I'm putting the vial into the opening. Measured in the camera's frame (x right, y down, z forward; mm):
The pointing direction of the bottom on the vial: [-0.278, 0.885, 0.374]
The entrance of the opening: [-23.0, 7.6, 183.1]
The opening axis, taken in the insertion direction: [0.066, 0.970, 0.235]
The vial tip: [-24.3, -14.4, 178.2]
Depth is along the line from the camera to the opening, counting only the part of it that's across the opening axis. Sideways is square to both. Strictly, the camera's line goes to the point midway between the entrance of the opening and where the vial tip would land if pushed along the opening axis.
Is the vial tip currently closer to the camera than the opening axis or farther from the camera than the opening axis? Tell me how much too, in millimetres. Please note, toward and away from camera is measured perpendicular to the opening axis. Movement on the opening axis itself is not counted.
farther, 0.4 mm

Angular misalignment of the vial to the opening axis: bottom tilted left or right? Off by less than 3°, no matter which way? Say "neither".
left

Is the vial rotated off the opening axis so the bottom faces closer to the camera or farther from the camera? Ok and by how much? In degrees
farther, 12°
